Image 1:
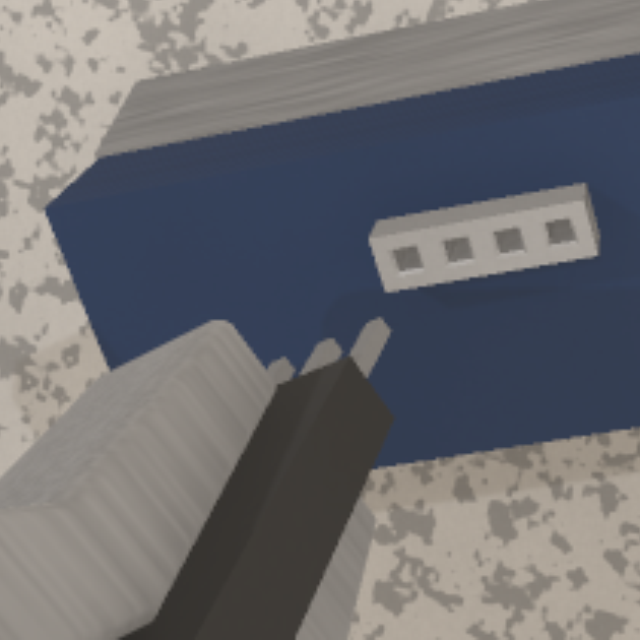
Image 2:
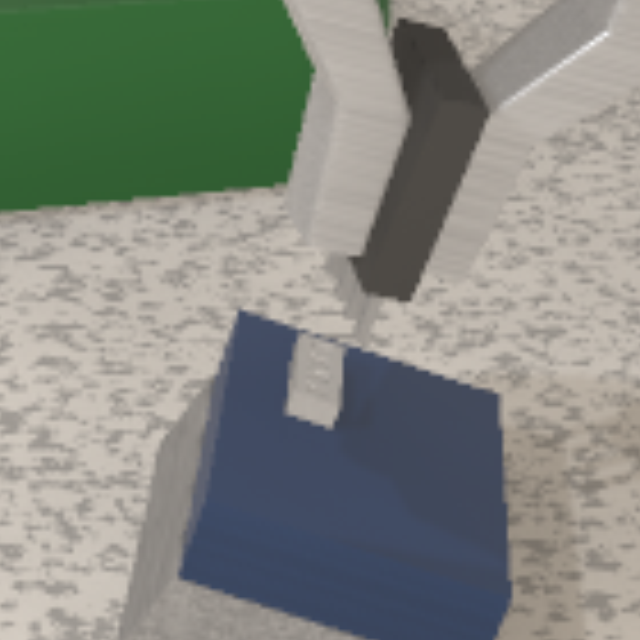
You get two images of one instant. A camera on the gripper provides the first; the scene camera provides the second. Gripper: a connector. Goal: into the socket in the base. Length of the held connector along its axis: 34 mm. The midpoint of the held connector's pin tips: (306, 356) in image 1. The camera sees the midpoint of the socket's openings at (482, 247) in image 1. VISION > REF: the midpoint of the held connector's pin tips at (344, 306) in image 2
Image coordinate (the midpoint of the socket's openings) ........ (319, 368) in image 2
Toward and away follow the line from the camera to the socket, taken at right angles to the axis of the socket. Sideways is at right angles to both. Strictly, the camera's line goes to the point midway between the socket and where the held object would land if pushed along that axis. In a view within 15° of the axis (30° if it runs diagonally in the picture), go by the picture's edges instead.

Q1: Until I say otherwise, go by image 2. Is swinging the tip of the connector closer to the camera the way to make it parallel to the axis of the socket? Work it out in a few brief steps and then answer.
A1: Tip at (344, 306)
30 mm back along its center line: (433, 88)
If it were straight, that would be at (428, 77)
The difference has a component of 7.2 px closer to the camera
At about 2.17 px/mm, that's 7.2 / 2.17 = 3.3 mm
Its tail end leans asin(3.3 / 30) = 6° that way, so its tip points farther from the camera
Answer: yes

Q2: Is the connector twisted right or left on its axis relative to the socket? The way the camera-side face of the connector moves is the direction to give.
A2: right

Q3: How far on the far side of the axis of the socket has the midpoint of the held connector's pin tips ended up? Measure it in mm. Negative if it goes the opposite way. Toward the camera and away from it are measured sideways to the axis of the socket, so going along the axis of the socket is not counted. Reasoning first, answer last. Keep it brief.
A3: Image 2: tip at (344, 306), socket at (319, 368)
Image 1: tip at (306, 356), socket at (482, 247)
Let g be the gap along the axis, d the offset away from image 2's camera, and s the offset to the right in image 2
s ≈ 0.3 mm
In image 2 it looks 8.1 mm out along the axis: 0.94 g + 0.35 d = 8.1
In image 1 it looks -11.7 mm across the axis (right is positive): 0.92 d + 0.4 s = -11.7
Solving: g = 13.4 mm, d = -12.8 mm
Answer: -12.8
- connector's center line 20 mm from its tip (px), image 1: (172, 579)
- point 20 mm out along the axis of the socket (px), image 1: (439, 399)
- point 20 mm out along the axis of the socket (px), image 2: (371, 225)
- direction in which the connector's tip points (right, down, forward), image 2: [-0.31, 0.82, 0.48]
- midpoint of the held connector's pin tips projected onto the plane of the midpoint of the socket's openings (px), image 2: (309, 403)
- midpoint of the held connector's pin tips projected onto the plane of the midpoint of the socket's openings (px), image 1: (353, 262)

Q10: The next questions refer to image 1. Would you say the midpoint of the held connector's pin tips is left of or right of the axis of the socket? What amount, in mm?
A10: left, 11.1 mm

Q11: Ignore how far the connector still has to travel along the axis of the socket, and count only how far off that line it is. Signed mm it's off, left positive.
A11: 11.1 mm
